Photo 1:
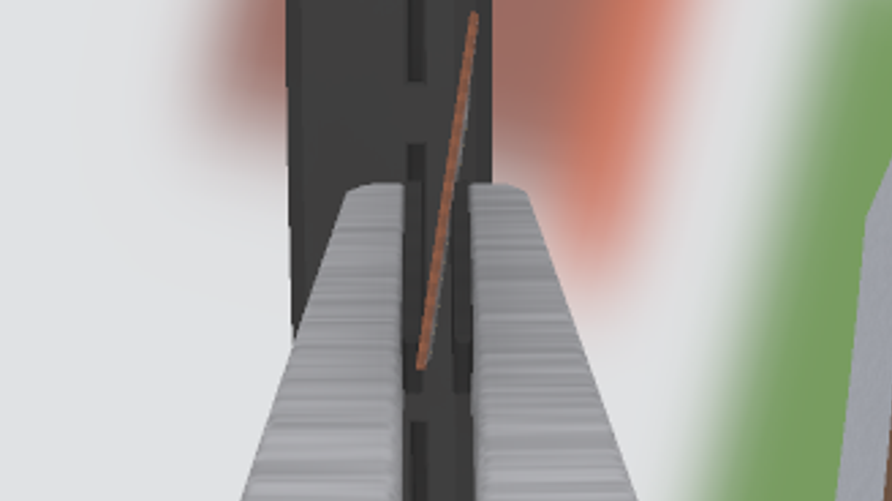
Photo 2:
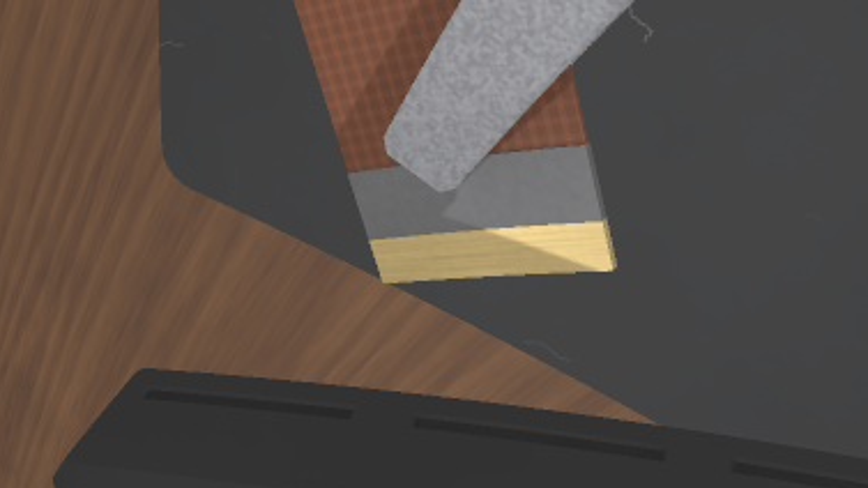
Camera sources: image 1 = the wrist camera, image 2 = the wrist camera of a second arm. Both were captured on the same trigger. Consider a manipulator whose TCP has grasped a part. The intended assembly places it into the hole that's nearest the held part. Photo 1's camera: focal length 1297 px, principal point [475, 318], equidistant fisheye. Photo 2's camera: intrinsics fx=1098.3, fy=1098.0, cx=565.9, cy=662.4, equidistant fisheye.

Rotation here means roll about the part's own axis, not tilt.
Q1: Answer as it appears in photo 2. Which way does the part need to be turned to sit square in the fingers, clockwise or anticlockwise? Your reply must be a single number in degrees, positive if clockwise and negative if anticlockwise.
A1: -8.9

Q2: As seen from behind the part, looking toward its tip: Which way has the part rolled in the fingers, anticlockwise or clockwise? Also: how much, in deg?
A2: 8.9° clockwise
